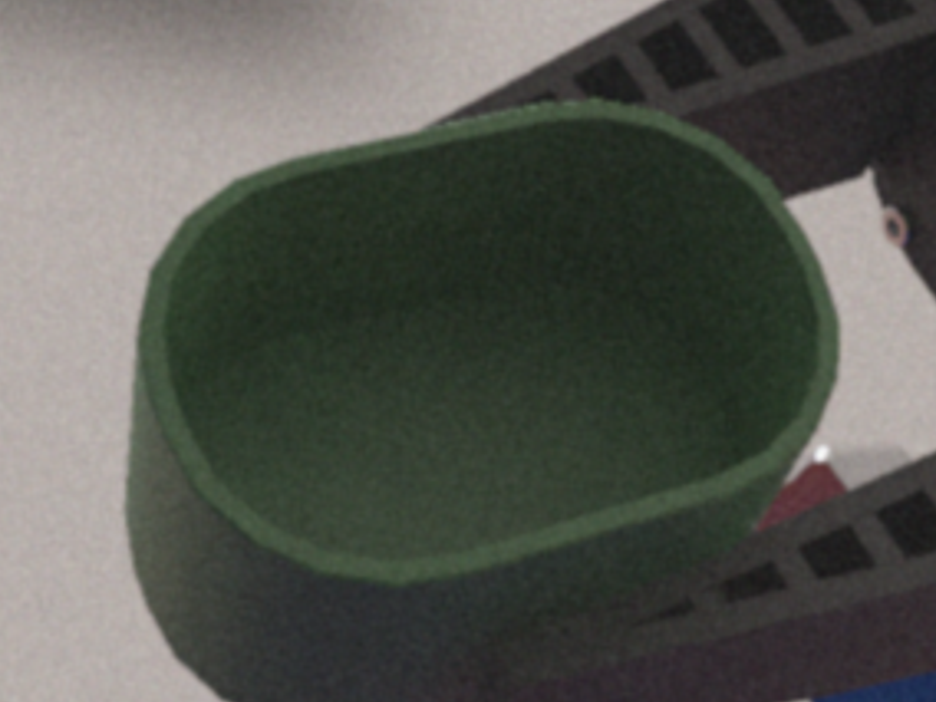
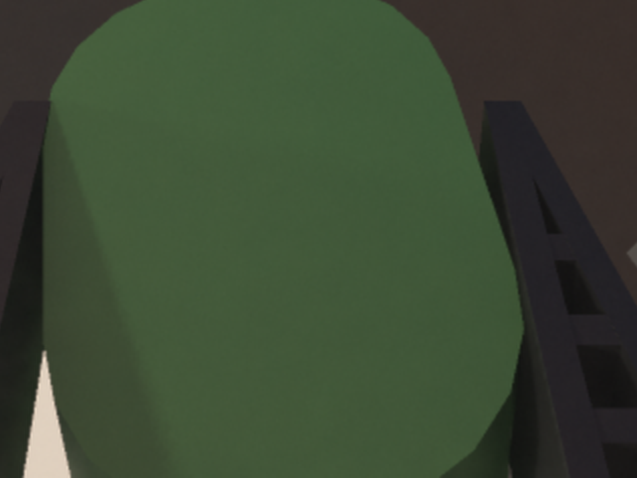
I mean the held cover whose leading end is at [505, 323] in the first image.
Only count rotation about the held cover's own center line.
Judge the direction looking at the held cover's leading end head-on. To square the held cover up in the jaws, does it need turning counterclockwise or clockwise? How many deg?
8 deg counterclockwise
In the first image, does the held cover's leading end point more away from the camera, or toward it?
toward
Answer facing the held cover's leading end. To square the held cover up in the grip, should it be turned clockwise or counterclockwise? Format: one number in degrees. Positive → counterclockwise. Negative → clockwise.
+8
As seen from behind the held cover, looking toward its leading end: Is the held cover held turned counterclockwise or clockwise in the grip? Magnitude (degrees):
8 deg counterclockwise
